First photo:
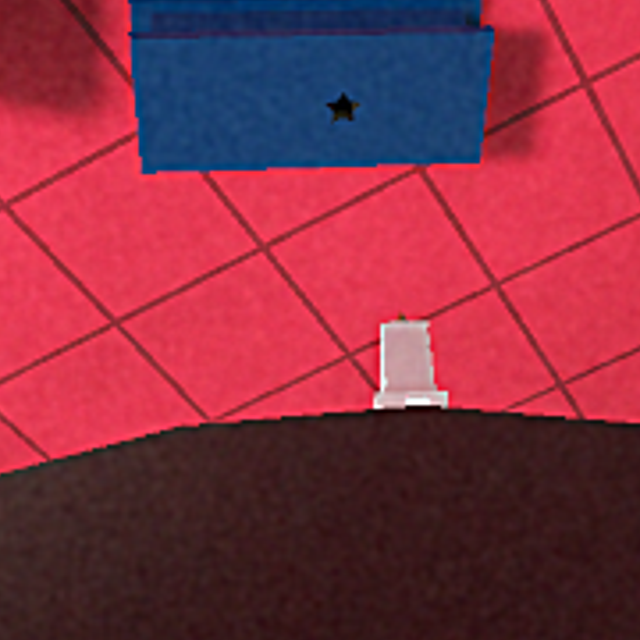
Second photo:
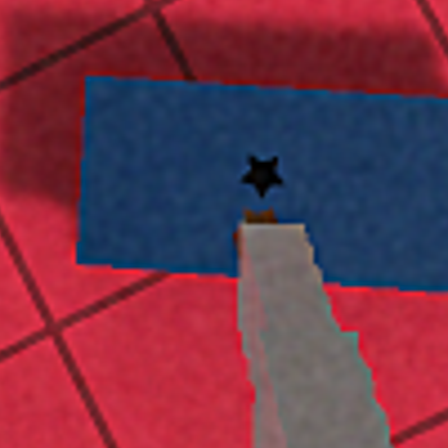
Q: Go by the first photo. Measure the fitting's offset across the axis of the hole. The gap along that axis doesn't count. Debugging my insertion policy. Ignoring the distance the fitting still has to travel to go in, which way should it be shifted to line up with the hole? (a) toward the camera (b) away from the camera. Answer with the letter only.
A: b
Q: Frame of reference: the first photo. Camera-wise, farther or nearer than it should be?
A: Nearer
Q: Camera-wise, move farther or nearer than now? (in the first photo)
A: Farther
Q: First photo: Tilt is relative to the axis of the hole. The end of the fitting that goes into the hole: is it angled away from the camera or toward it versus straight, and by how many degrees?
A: Away from the camera, 20°
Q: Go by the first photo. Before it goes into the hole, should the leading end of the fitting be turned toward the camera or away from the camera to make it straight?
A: toward
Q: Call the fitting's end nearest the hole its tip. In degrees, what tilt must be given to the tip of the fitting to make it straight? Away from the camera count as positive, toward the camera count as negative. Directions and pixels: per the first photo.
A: -20°
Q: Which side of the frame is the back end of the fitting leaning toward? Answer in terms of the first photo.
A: Left
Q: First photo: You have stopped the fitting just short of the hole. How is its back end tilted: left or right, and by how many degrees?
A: Left, 2°
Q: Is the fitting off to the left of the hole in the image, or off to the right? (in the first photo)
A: It's off to the right.
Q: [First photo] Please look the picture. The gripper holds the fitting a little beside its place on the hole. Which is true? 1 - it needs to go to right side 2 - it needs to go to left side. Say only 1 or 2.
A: 2
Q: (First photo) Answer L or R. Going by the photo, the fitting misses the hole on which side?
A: R
